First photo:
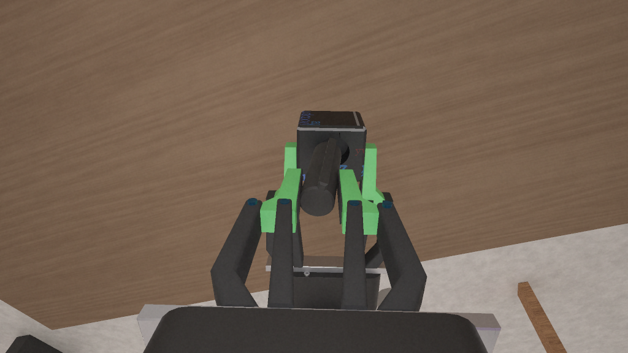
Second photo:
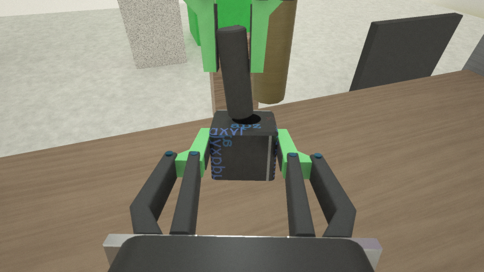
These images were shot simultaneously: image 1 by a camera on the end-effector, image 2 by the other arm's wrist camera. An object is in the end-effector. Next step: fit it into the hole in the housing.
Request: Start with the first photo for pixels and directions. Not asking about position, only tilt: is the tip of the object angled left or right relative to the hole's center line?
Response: right
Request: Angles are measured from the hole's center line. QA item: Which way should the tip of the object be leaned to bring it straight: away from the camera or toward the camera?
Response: The tip should be leaned 4° away from the camera.
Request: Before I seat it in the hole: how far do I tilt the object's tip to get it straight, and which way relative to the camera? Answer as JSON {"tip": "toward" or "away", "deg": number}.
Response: {"tip": "away", "deg": 4}
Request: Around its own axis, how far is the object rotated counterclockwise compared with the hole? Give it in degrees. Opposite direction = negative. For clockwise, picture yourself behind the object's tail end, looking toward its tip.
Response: -16
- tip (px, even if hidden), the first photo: (327, 153)
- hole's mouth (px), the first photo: (333, 152)
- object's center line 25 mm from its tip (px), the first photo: (323, 171)
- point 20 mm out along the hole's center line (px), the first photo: (334, 163)
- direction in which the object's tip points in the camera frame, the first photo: [0.13, -0.49, 0.86]
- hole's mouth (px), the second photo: (246, 118)
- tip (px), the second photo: (240, 113)
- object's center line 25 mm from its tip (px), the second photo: (236, 81)
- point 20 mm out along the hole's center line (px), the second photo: (246, 92)
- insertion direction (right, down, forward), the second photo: [-0.01, 0.88, 0.47]
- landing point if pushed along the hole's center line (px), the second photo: (240, 118)
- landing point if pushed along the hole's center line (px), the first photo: (327, 152)
